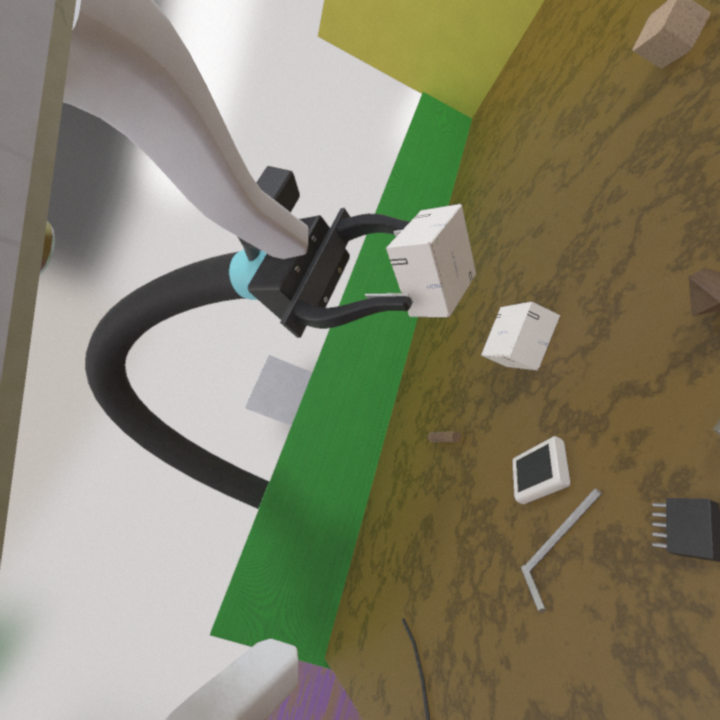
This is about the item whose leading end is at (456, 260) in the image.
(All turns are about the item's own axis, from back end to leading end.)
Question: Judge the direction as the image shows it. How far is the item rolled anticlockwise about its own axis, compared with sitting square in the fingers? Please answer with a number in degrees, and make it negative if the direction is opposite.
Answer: -19

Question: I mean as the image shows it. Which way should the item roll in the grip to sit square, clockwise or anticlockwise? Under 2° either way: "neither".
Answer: Anticlockwise
